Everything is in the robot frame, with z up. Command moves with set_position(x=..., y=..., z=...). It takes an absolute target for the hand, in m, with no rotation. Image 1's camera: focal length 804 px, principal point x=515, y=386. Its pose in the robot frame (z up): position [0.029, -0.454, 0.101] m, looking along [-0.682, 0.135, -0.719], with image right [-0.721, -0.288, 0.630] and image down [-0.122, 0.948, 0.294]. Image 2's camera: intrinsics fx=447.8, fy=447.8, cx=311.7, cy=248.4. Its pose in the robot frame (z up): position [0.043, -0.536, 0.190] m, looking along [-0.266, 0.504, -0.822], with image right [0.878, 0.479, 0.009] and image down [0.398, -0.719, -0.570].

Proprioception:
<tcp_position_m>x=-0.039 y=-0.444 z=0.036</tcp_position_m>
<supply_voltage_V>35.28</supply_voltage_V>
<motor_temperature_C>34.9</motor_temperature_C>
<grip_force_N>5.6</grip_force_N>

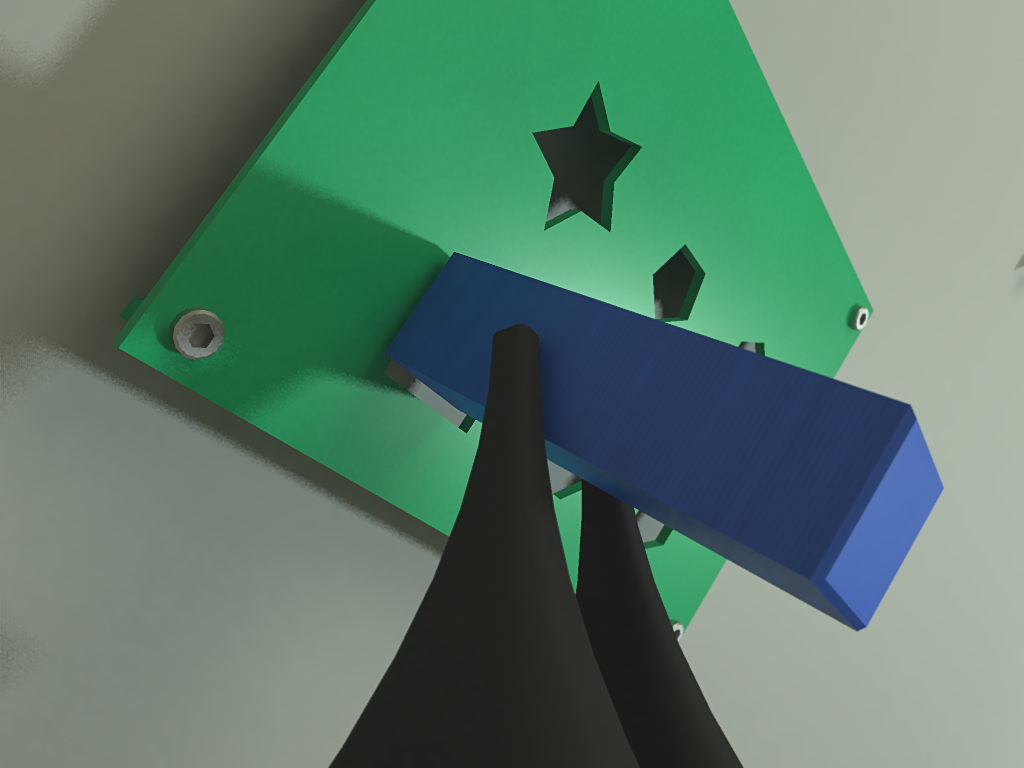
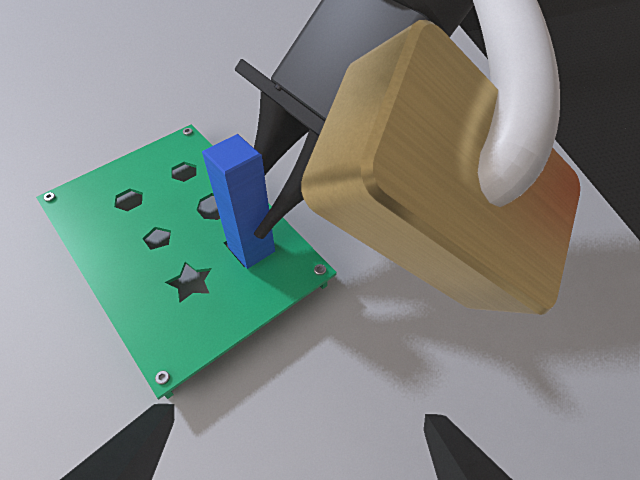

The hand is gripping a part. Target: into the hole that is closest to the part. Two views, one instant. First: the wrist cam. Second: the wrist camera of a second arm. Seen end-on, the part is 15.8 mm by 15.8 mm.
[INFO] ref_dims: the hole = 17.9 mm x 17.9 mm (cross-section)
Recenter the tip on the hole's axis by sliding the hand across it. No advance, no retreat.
set_position(x=-0.042, y=-0.442, z=0.036)
